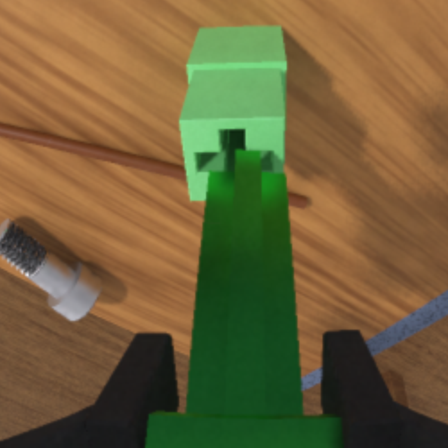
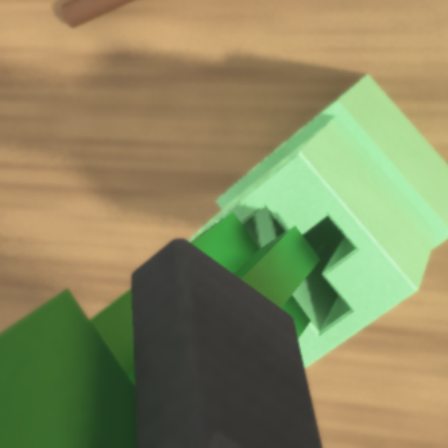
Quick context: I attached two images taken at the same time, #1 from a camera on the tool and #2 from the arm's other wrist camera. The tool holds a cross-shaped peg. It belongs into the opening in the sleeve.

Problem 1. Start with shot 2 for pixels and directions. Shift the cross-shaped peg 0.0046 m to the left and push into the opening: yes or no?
No. That move goes the wrong way. Twist the cross-shaped peg 4 deg anticlockwise, as seen from its rear end. Move the cross-shaped peg 0.0046 m to the right. Then slide it straight in.
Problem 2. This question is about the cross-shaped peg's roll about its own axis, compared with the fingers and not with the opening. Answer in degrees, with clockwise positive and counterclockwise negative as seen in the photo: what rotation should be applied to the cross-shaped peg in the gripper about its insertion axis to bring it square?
-4°
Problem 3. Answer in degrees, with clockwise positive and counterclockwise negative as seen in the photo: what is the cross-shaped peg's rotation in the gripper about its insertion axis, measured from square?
+4°
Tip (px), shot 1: (247, 180)
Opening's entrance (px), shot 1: (234, 162)
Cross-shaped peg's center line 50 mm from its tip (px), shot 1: (244, 346)
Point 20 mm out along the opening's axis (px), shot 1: (231, 211)
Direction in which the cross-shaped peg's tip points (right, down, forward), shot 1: [-0.02, -0.69, 0.72]
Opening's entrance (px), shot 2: (291, 270)
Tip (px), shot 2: (256, 276)
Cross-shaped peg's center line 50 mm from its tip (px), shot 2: (132, 402)
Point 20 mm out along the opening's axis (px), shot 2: (260, 314)
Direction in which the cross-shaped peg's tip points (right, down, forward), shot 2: [0.42, -0.14, 0.90]
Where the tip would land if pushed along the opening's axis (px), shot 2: (262, 267)
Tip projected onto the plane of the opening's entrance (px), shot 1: (247, 171)
